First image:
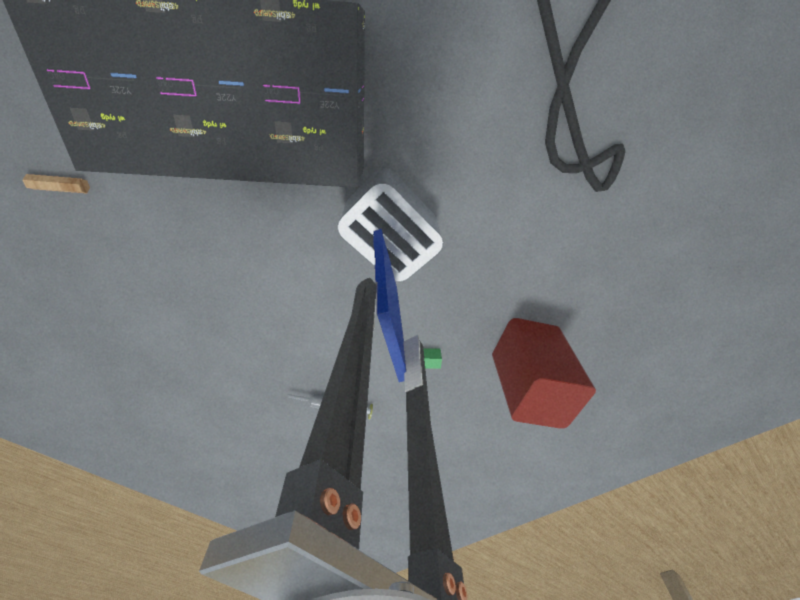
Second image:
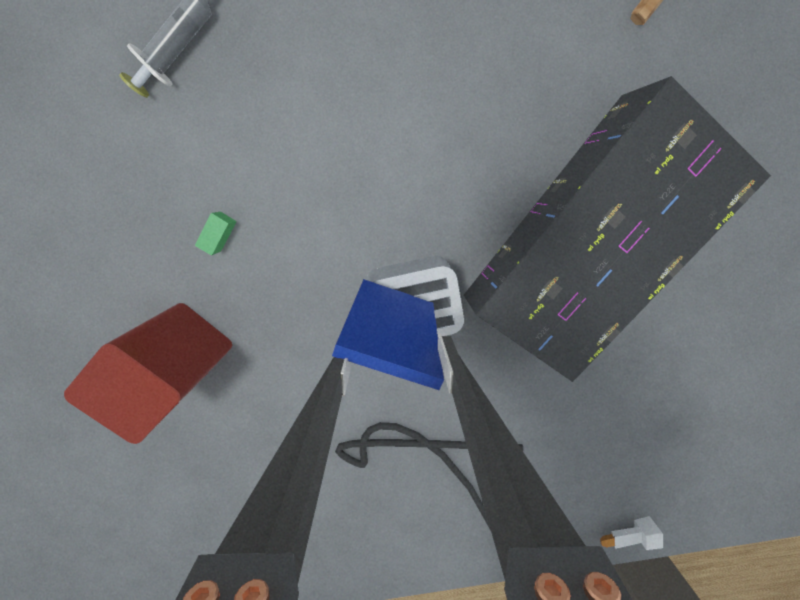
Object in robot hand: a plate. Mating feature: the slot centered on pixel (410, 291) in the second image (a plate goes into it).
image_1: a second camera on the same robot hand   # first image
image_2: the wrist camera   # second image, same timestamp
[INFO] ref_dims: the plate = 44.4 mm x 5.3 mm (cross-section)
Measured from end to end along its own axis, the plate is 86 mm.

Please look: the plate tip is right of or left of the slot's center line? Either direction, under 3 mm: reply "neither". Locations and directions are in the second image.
Left
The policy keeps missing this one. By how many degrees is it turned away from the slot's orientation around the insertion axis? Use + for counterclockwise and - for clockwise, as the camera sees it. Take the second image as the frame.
-31.8°
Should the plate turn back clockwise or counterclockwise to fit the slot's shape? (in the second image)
counterclockwise
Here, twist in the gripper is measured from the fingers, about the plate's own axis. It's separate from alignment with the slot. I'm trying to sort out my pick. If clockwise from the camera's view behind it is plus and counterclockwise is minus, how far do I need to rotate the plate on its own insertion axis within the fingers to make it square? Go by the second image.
-19.6°
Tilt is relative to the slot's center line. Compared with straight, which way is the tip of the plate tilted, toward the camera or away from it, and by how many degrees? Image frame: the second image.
Toward the camera, 2.5°
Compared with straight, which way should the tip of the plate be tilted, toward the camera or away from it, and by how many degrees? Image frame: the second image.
Away from the camera, 2.5°
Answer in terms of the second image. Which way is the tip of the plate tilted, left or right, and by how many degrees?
Right, 3.3 degrees
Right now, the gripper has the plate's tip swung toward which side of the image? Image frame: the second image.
Right
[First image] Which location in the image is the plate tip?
(385, 260)
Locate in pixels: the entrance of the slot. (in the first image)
(378, 247)
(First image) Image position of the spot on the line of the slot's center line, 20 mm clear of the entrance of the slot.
(377, 261)
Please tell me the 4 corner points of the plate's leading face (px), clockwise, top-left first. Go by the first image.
(373, 230), (381, 228), (397, 287), (389, 288)
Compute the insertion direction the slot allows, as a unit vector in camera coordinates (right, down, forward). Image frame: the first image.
[-0.01, -0.58, 0.82]
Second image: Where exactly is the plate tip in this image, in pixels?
(397, 294)
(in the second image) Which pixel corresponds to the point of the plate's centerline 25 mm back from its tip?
(395, 310)
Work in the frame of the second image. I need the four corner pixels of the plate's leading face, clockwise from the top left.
(363, 278), (433, 302), (429, 310), (360, 286)
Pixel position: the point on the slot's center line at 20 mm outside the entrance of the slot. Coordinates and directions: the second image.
(411, 301)
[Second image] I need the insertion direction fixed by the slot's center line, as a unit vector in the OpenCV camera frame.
[-0.02, -0.32, 0.95]
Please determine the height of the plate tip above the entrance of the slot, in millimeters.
5.3
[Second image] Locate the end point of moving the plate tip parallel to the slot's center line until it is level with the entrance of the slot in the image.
(397, 292)
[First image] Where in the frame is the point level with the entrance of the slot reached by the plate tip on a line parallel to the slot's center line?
(385, 256)
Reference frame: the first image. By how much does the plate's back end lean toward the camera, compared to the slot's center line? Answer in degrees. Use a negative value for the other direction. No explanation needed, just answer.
-0.7
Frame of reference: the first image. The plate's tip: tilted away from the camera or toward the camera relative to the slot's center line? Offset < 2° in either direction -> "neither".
neither
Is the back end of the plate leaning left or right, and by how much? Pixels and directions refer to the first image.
Right, 4.0°
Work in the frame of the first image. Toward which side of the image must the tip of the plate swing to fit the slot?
Right
